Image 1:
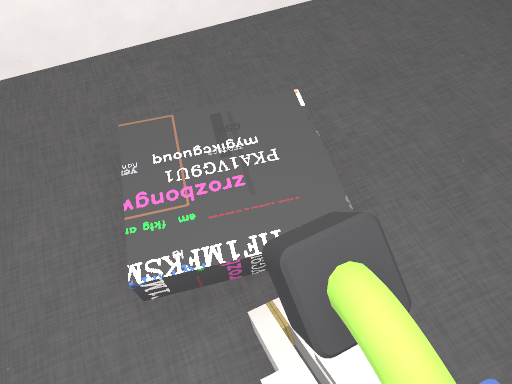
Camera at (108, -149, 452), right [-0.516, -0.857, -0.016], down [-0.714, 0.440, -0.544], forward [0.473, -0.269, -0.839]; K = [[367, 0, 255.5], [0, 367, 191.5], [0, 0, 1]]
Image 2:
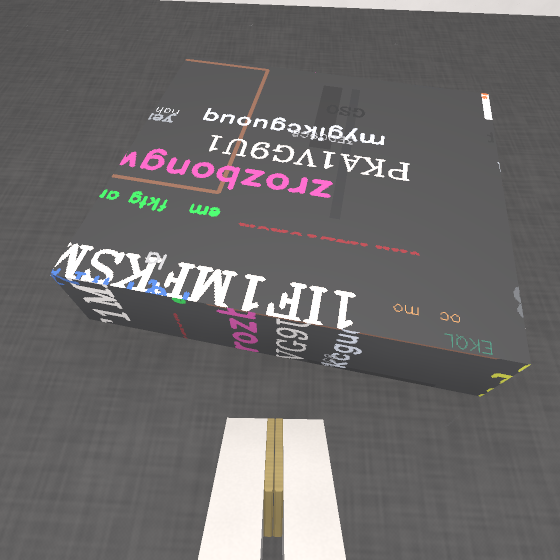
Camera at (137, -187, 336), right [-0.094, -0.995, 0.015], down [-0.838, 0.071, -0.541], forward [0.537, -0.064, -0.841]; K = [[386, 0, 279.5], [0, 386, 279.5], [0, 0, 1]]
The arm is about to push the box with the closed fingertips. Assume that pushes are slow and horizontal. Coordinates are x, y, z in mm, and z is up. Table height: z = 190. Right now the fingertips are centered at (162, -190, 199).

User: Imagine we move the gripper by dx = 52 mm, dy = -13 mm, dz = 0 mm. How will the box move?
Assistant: It slides along with almost no turn.

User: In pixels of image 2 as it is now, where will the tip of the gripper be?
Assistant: (295, 299)

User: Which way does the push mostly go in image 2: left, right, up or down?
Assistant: up

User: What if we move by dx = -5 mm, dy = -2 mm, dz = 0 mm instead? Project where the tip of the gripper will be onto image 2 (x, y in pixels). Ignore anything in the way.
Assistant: (282, 455)

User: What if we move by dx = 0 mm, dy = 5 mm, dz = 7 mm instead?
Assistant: (258, 435)
